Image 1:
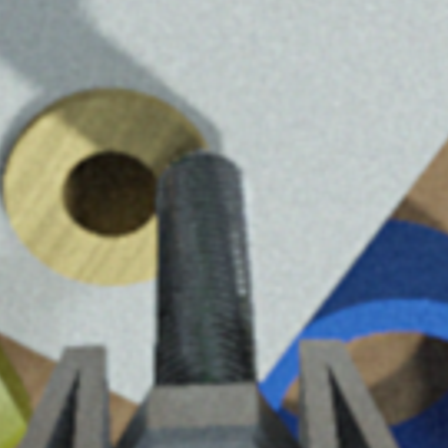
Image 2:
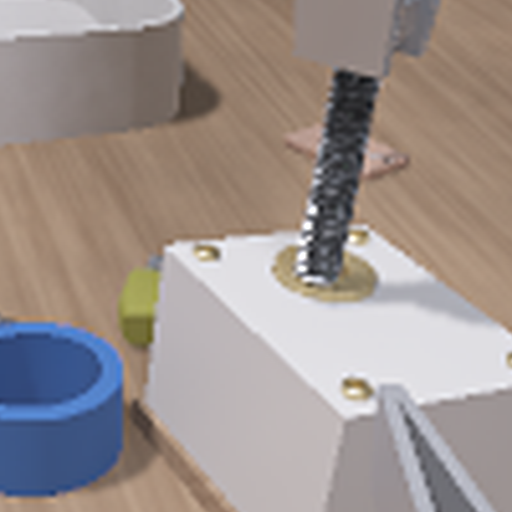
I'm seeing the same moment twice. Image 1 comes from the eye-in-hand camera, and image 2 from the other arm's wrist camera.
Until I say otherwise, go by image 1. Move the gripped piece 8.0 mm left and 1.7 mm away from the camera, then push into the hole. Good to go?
Yes. It's already straight, so go ahead.
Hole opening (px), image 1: (110, 194)
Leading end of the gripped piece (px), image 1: (203, 189)
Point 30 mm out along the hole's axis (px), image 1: (101, 377)
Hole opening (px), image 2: (326, 266)
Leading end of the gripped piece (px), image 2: (316, 274)
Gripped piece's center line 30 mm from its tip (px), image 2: (351, 101)
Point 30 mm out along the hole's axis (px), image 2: (359, 100)
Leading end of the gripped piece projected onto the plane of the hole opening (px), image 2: (314, 284)
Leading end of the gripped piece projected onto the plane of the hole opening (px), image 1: (203, 179)
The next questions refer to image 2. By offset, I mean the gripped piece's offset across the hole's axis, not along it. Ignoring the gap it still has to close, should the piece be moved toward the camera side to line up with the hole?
No
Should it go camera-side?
No.
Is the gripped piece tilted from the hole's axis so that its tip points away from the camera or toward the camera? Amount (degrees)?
0°
